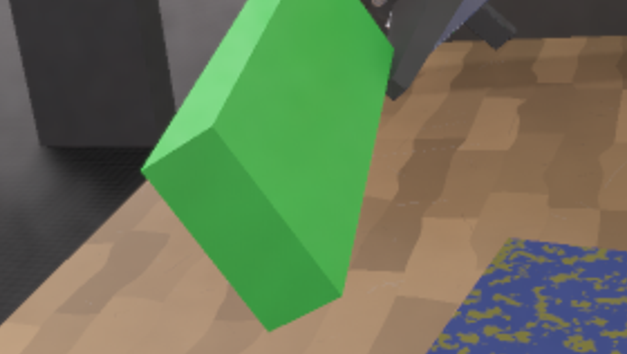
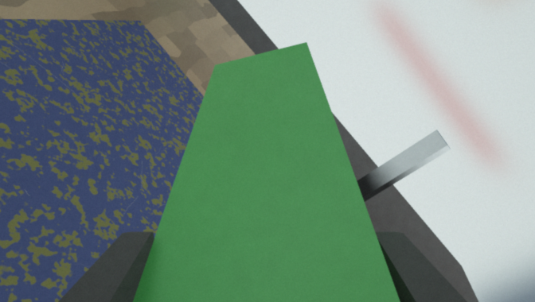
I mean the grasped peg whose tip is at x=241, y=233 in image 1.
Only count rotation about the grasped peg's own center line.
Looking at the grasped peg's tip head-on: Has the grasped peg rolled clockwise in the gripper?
yes
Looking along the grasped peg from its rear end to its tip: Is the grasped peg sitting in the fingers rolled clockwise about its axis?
no
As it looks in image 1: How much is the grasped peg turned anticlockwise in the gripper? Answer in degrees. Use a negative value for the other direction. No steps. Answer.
-14
